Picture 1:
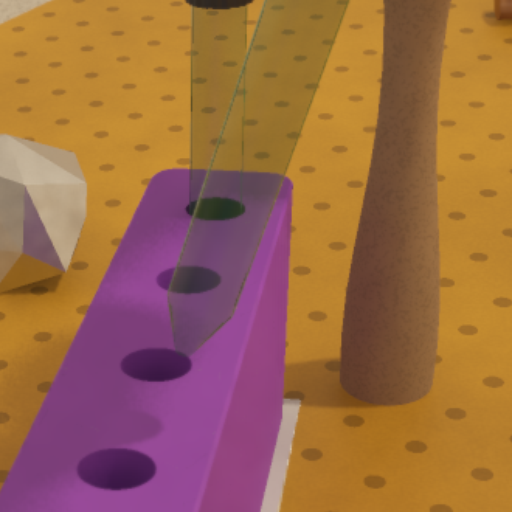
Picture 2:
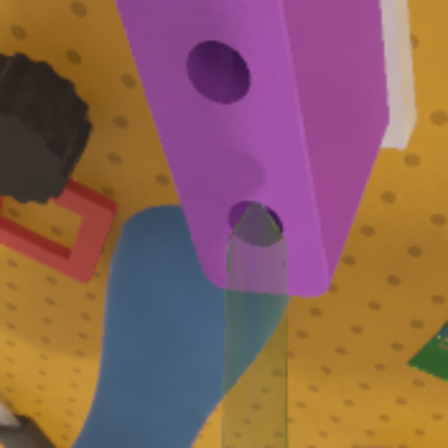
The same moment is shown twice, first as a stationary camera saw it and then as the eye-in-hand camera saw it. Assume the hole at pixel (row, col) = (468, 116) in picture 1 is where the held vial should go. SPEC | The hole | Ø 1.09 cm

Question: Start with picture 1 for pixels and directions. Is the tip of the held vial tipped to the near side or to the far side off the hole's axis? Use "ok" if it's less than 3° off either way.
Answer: far side
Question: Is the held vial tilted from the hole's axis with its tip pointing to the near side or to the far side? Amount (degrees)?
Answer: 9° to the far side
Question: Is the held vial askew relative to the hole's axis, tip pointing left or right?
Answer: left
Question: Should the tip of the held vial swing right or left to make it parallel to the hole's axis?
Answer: right
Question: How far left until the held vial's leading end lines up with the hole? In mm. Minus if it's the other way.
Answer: 9.3
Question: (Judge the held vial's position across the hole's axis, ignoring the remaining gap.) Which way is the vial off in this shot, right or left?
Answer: It's off to the right.
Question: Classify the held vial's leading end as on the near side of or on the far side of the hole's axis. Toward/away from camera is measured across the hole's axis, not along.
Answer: far side
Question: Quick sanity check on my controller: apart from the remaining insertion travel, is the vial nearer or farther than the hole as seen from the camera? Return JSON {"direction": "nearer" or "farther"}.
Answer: {"direction": "farther"}
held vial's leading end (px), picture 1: (183, 351)
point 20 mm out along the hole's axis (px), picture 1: (114, 338)
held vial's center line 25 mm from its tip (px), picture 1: (236, 200)
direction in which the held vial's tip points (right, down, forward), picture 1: [-0.19, 0.74, 0.65]
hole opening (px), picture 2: (255, 224)
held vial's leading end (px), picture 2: (256, 206)
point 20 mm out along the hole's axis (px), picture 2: (220, 301)
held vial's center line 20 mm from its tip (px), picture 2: (256, 301)
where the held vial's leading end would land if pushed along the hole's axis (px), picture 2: (276, 162)
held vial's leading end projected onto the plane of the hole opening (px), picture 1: (182, 422)
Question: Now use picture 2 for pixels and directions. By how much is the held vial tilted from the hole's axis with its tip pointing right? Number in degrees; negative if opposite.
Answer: -17
